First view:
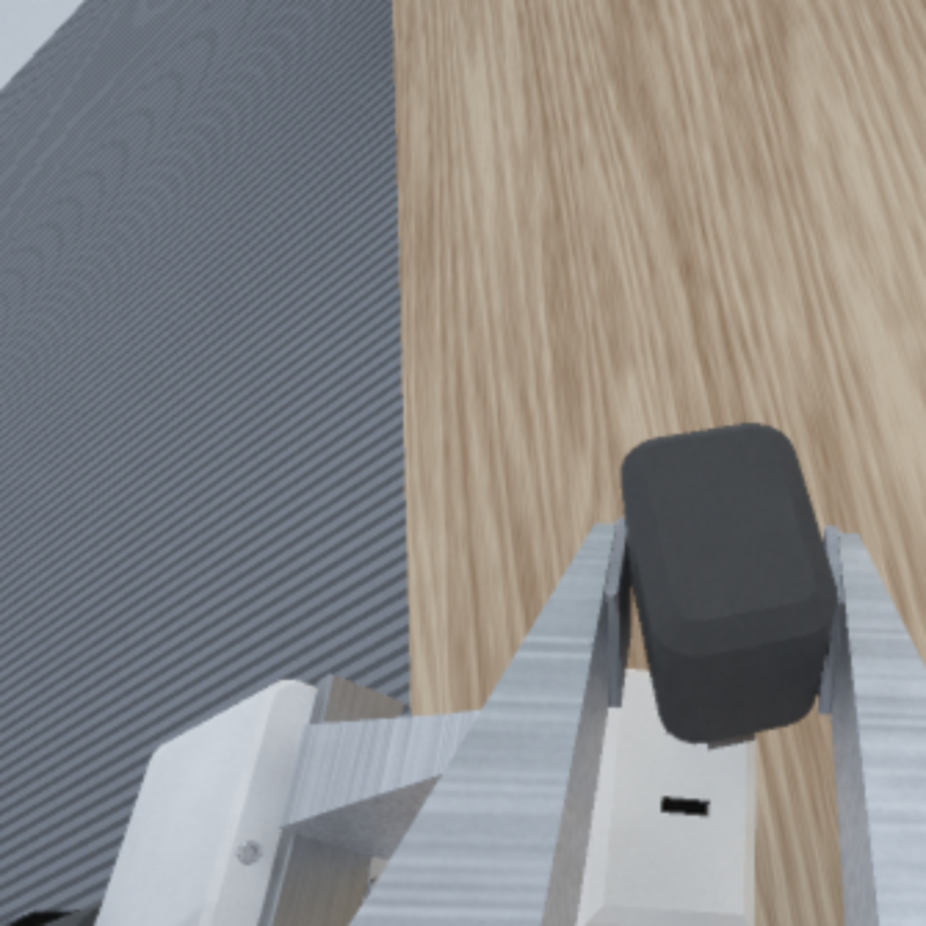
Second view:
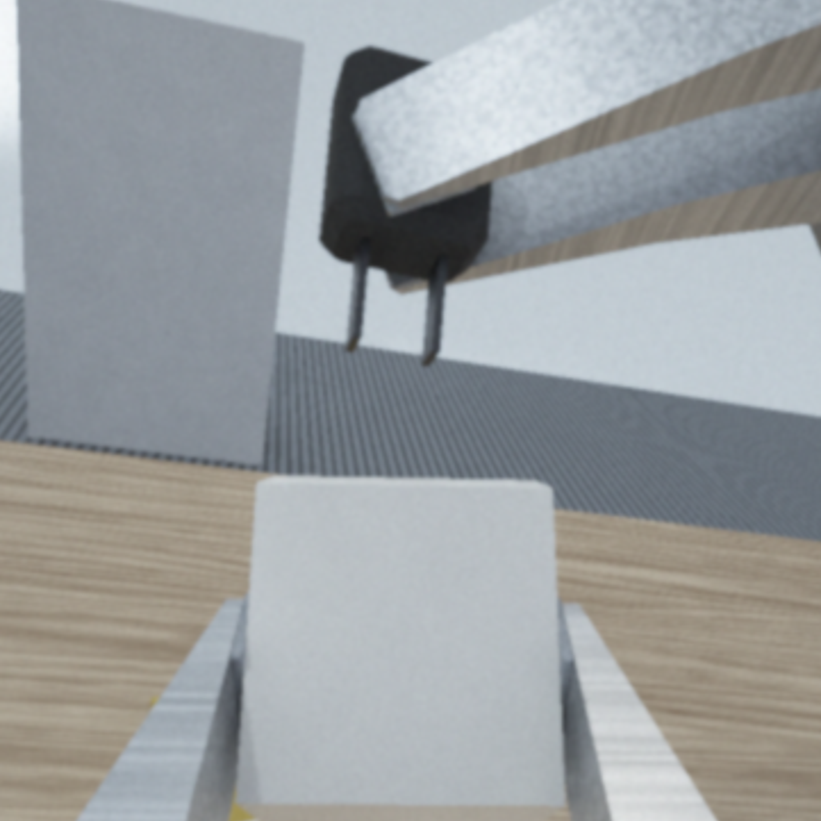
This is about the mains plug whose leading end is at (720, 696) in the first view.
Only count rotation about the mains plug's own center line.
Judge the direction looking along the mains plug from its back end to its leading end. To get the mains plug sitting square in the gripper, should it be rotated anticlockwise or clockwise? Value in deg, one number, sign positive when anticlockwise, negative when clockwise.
-14
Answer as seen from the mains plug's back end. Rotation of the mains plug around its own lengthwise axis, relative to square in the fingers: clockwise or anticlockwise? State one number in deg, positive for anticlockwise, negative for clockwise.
14
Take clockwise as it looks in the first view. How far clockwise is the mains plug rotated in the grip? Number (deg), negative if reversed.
-14
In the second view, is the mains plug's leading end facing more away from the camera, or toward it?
Toward
